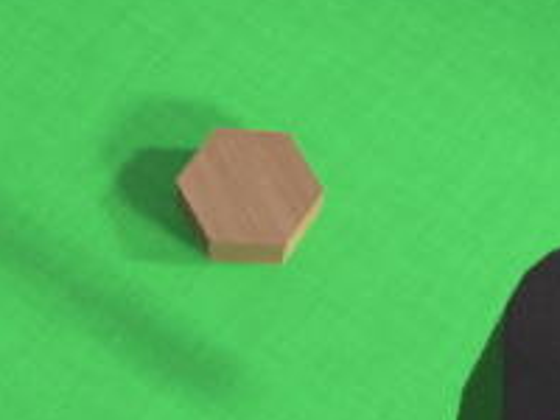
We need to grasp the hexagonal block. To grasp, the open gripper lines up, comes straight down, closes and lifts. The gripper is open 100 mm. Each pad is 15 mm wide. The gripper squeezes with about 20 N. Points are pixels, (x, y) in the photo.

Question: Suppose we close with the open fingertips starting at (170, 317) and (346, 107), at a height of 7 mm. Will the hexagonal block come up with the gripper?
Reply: Yes
